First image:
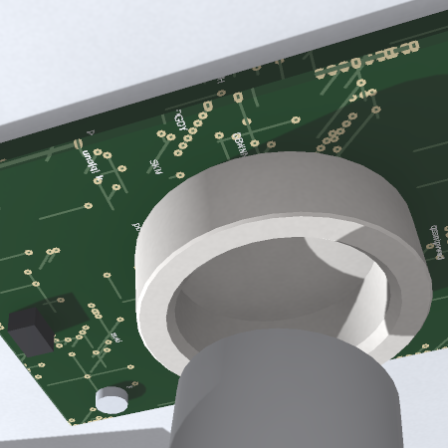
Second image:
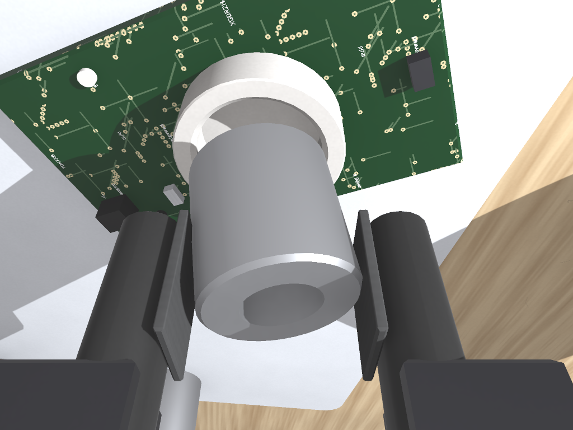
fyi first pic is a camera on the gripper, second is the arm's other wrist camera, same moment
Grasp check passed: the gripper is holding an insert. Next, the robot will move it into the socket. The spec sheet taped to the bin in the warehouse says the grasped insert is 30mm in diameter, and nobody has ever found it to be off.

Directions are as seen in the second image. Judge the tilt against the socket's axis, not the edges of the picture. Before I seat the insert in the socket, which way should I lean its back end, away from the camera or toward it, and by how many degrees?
Toward the camera, by 4.9 degrees.
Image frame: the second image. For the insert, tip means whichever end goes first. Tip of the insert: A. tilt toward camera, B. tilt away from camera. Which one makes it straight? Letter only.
B
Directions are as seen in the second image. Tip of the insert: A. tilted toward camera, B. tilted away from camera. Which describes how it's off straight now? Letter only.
A
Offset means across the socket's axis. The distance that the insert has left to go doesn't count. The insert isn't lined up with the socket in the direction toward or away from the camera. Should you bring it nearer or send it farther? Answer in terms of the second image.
Farther
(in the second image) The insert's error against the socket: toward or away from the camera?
Toward
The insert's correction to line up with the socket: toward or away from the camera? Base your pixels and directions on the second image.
Away
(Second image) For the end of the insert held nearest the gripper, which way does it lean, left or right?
right
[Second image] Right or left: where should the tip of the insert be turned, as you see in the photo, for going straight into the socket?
right
